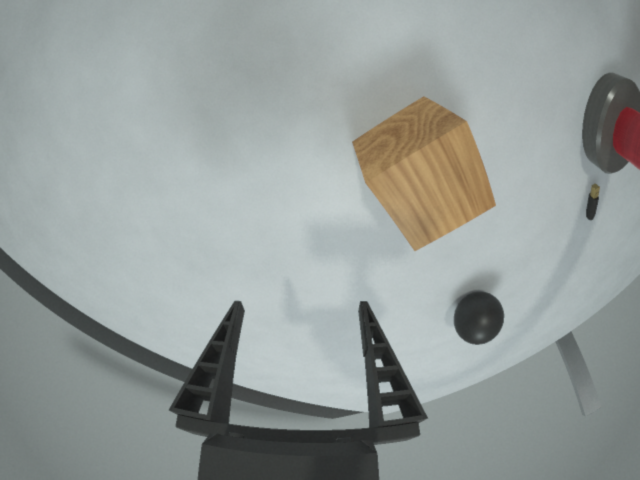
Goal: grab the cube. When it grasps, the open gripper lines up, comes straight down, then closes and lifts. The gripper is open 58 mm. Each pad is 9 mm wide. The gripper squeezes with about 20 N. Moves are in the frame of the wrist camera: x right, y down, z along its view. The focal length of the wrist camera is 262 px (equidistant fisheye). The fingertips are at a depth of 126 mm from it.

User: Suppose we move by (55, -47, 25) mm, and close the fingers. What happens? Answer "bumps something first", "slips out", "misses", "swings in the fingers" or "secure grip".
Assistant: slips out

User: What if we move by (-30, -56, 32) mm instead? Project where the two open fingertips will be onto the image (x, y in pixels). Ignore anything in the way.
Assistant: (213, 204) and (303, 201)

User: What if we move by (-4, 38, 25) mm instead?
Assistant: (252, 353) and (345, 354)

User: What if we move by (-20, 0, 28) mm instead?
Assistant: (225, 293) and (318, 294)
